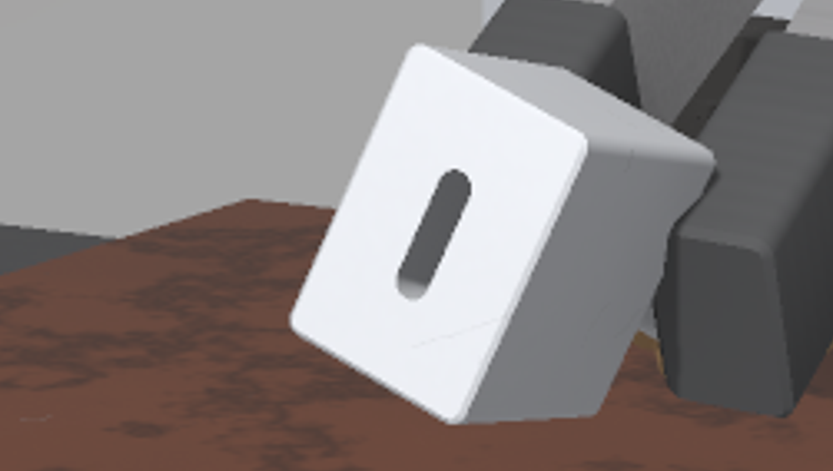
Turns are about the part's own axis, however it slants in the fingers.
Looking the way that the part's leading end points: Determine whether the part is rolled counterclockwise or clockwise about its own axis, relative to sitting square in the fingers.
Counterclockwise
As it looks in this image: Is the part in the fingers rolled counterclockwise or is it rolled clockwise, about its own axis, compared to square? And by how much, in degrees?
18° clockwise
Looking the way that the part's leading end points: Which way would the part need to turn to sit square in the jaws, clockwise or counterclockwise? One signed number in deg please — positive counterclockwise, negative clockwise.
-18
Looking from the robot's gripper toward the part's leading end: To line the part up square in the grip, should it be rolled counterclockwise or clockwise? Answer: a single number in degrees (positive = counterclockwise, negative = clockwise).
-18
